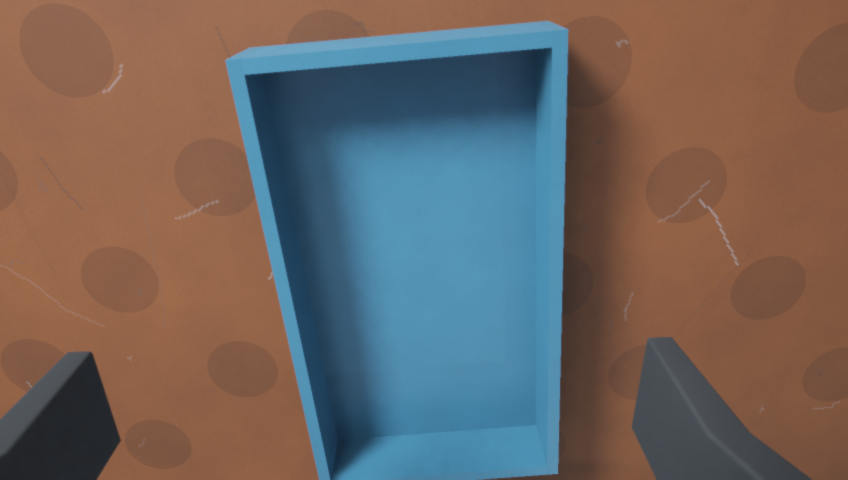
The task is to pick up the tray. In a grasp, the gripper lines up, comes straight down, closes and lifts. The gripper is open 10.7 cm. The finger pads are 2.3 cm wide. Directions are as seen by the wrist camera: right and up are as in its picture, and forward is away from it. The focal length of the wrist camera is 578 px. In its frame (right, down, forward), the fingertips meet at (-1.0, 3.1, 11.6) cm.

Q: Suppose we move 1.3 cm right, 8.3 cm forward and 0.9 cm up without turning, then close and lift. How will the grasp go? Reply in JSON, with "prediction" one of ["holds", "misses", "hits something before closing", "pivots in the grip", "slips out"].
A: {"prediction": "holds"}
